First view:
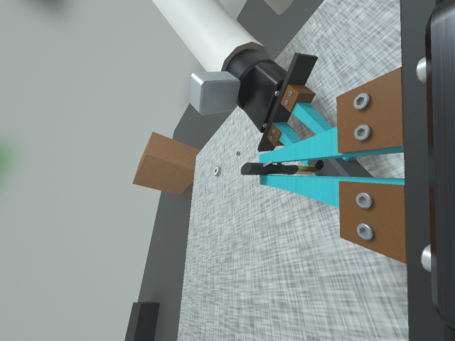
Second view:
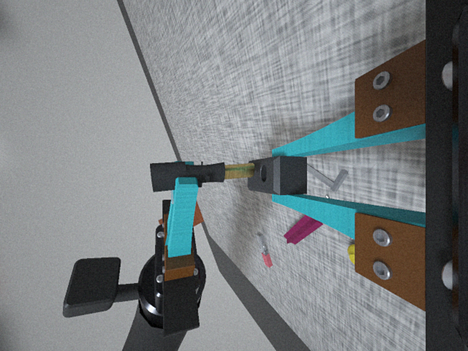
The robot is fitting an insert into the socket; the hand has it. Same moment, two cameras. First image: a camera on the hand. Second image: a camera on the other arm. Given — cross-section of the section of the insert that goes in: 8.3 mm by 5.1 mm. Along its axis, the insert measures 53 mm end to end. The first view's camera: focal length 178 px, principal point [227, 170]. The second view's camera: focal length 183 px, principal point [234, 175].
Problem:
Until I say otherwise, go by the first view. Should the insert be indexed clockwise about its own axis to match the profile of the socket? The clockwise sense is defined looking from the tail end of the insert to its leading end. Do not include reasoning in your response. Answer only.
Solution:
no
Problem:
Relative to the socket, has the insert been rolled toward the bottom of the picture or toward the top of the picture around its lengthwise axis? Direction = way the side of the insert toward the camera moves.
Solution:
down
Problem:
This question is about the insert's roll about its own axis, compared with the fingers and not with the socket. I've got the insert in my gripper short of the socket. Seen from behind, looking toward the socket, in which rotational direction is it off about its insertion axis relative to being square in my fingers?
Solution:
Counter-clockwise
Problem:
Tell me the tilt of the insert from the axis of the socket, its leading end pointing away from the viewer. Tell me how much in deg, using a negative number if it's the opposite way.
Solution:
+4
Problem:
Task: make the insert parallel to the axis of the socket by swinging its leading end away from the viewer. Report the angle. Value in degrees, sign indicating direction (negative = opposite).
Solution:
-4
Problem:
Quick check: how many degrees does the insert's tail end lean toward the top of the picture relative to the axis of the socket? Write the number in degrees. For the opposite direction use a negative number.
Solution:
+2
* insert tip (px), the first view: [312, 170]
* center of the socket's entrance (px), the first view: [318, 165]
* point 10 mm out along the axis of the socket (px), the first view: [307, 166]
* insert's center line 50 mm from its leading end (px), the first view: [249, 169]
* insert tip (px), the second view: [252, 170]
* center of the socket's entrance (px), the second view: [263, 173]
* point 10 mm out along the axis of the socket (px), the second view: [247, 173]
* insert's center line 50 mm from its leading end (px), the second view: [158, 177]
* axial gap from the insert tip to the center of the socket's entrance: 5.7 mm
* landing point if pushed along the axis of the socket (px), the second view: [261, 170]
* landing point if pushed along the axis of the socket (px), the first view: [318, 170]
